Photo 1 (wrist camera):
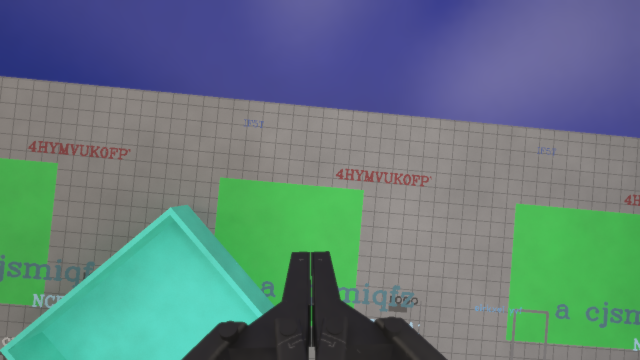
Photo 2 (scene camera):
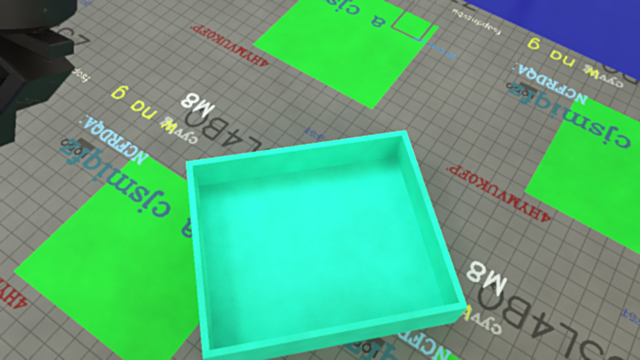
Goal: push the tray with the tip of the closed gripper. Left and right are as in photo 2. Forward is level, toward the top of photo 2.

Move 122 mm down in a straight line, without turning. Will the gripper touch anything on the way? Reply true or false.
false
